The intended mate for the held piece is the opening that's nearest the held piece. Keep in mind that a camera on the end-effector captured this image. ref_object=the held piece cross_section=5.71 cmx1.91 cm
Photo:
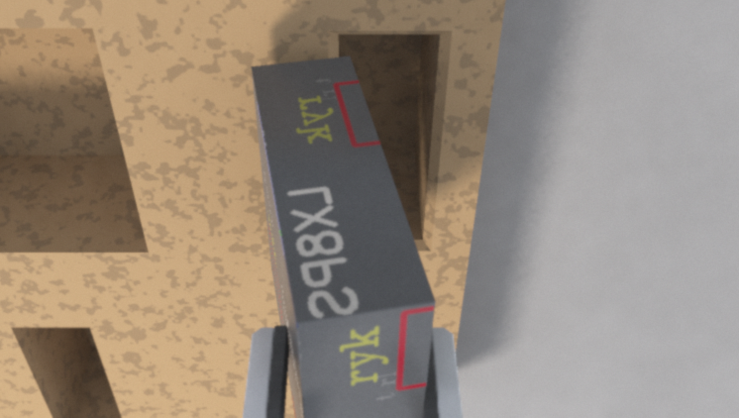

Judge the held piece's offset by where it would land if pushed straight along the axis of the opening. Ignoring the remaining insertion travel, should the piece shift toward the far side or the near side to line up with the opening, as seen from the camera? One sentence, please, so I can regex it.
It should shift toward the near side.
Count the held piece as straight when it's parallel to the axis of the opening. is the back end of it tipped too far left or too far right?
right
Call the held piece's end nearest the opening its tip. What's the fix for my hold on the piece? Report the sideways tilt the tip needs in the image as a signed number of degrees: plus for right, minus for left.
11.0°
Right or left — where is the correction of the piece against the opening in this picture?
Right
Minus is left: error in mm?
-17.1 mm
